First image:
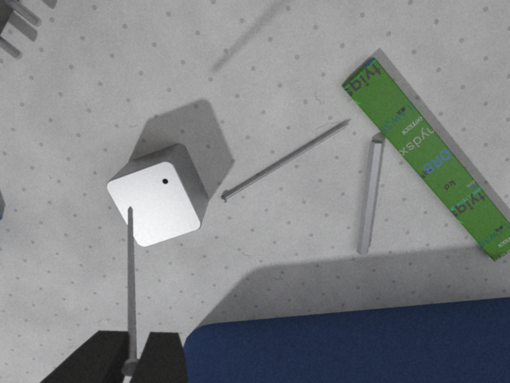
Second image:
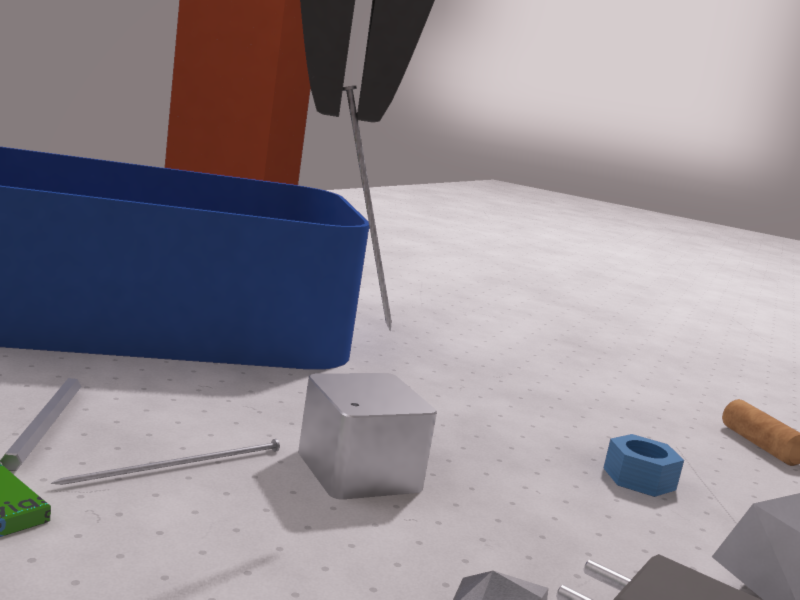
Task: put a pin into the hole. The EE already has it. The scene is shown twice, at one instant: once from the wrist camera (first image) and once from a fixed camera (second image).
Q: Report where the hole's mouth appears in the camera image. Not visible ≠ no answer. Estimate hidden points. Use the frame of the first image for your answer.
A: [165, 181]
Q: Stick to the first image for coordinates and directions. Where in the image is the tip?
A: [130, 205]
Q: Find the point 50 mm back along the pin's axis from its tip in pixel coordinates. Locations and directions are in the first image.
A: [131, 283]
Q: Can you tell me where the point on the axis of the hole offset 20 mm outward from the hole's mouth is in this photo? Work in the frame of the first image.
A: [154, 198]
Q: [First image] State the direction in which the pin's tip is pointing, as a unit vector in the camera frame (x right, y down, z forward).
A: [-0.29, -0.44, 0.85]
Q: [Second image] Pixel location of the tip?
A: [390, 331]
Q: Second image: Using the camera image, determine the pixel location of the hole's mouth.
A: [354, 404]
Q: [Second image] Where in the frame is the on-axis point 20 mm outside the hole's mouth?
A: [363, 349]
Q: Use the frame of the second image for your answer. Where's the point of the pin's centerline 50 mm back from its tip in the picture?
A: [365, 183]
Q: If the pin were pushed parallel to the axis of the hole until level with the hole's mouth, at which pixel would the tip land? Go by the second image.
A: [377, 406]
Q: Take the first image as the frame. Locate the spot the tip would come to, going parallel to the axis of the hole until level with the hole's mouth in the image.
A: [148, 181]
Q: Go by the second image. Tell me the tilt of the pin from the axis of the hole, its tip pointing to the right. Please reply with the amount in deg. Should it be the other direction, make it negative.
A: +18
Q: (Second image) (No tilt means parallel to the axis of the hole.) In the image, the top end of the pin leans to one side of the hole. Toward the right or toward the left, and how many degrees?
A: Toward the left, 18°
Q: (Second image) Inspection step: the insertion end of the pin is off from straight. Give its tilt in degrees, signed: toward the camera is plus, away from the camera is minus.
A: 2°
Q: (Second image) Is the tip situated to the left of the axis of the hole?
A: no
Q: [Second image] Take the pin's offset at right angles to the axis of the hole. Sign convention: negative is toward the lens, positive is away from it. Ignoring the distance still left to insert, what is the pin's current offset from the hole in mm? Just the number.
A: 1.1
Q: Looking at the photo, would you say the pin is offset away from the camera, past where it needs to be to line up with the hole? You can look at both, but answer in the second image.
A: Yes
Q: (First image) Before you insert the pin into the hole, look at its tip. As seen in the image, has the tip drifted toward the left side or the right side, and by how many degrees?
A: The left side, 18 degrees
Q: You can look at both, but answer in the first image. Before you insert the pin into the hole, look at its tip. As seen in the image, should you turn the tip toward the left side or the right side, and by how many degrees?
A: The right side, 18 degrees
